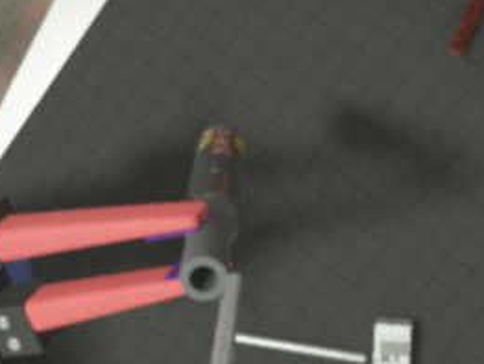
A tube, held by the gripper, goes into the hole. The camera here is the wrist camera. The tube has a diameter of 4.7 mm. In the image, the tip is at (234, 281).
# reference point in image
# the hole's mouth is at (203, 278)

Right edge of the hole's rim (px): (218, 280)
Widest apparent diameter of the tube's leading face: 19 px
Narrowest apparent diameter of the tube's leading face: 16 px
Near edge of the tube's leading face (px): (235, 273)
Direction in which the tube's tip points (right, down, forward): [0.06, -0.45, 0.89]
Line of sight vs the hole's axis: 26°
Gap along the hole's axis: 2.2 mm
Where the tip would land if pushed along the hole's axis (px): (234, 277)
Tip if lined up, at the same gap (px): (202, 282)
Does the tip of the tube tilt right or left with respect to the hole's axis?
Right
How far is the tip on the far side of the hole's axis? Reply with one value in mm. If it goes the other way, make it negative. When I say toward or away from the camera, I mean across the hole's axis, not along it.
-1.3
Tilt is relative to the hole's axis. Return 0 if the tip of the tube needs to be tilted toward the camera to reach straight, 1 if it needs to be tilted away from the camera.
1
